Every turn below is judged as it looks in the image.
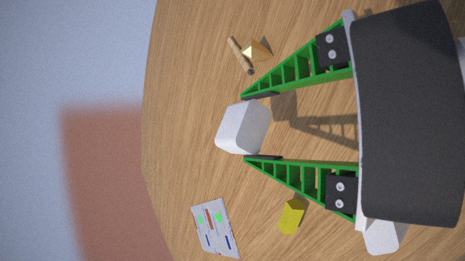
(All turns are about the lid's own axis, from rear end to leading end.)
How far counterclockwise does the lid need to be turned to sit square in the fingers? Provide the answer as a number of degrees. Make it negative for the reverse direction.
27.5
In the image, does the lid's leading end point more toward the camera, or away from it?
Away
